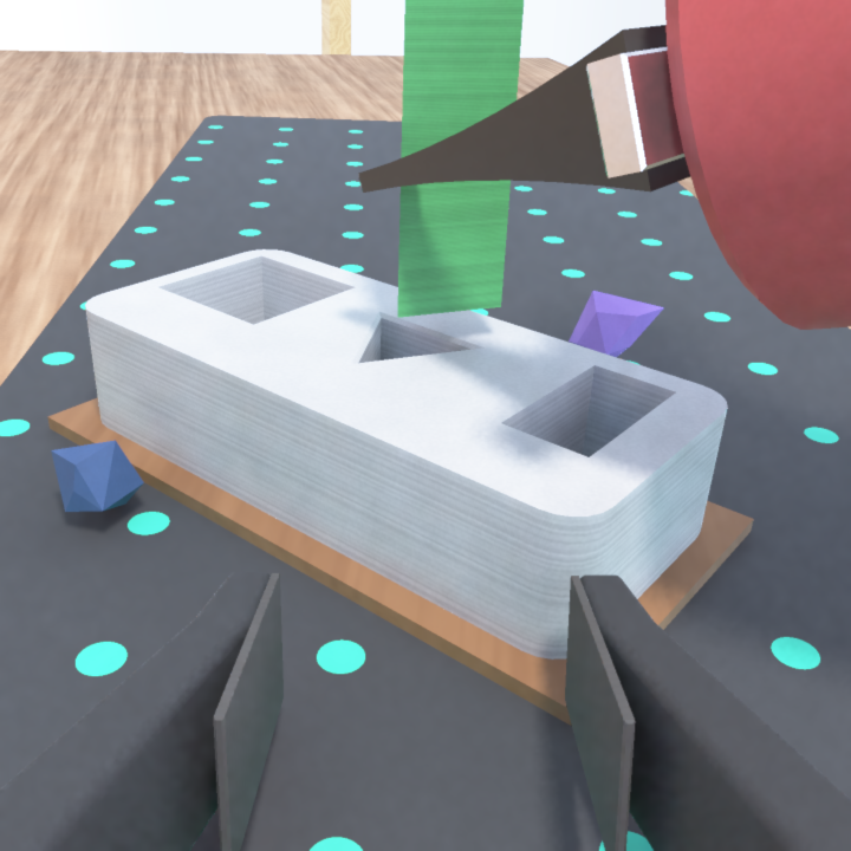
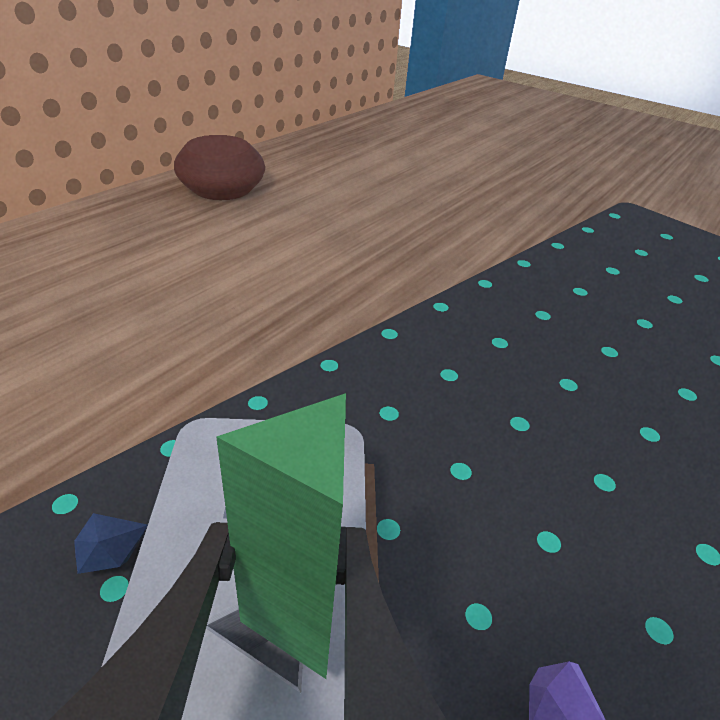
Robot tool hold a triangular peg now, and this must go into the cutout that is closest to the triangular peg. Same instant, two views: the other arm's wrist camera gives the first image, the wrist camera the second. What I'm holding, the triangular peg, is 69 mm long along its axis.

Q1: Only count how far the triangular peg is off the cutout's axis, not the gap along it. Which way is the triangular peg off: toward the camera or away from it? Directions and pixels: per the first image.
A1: Away from the camera, 4 mm.

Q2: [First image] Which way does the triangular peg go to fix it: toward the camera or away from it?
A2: Toward the camera, 4 mm.

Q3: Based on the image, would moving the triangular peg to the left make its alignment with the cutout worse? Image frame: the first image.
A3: No

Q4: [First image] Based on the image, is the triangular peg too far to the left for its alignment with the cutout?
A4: No
